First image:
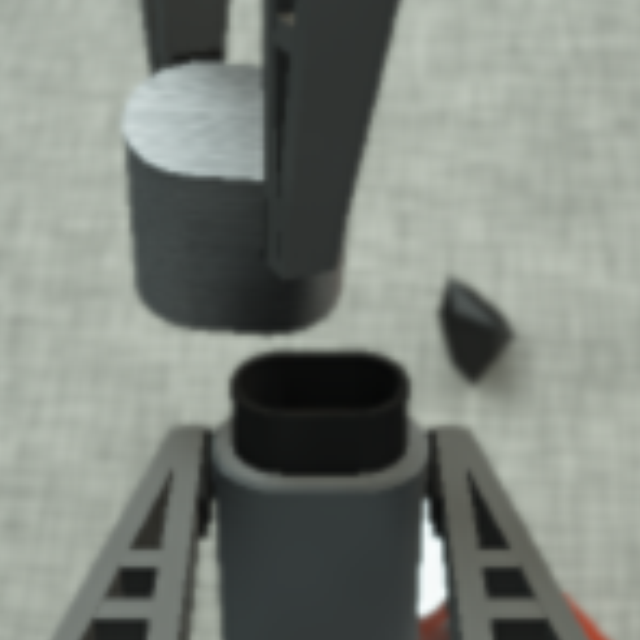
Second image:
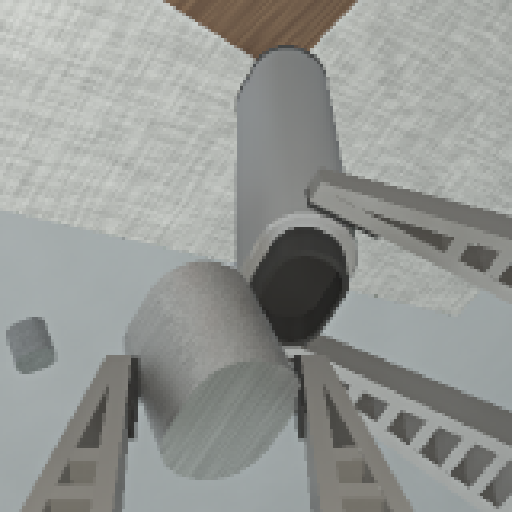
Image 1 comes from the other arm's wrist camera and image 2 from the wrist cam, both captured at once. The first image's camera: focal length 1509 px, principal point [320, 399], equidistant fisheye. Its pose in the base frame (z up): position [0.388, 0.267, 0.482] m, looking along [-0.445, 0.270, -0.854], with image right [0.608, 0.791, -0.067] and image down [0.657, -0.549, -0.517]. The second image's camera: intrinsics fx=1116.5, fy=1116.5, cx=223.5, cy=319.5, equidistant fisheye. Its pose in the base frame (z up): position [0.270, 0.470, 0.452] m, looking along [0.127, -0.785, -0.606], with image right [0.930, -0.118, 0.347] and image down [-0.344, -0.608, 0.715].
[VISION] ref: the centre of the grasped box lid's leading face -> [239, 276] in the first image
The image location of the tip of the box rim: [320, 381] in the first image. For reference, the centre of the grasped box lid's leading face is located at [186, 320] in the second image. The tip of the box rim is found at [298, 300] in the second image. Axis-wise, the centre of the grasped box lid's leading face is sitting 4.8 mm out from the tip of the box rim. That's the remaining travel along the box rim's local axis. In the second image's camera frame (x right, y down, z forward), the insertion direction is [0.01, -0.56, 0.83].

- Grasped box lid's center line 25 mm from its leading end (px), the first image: [239, 126]
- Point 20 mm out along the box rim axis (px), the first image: [320, 227]
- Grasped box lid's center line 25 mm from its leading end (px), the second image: [228, 417]
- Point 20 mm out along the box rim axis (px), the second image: [303, 366]
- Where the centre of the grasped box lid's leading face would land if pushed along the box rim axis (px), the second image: [187, 305]
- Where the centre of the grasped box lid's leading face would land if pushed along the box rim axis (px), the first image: [240, 309]
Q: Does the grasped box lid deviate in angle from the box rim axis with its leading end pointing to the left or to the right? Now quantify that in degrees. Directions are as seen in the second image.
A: Left, 17.9°
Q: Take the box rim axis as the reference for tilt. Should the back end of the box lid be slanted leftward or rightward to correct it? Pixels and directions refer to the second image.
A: It should be slanted leftward.
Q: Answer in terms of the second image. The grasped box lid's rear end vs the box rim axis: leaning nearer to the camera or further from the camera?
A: Further
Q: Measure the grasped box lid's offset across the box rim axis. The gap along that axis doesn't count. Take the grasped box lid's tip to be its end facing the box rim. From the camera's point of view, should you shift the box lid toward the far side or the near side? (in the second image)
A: The near side
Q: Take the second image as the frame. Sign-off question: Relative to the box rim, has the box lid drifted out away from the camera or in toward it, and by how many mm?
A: Out away from the camera, 1 mm
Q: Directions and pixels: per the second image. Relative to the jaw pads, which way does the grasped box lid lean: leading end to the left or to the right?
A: Left
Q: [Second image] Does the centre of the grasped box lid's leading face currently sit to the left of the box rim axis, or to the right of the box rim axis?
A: Left
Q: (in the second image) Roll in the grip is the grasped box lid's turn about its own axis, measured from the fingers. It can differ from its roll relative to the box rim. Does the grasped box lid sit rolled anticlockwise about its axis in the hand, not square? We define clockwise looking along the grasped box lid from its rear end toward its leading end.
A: No
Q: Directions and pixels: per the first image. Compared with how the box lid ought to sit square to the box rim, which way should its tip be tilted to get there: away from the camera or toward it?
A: Toward it
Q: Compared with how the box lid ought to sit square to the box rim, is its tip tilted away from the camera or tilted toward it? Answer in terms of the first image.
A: Away from the camera
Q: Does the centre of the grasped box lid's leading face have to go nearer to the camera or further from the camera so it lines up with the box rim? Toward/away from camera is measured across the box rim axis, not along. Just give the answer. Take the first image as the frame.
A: Nearer
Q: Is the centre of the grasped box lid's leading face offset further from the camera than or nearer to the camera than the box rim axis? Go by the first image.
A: Further
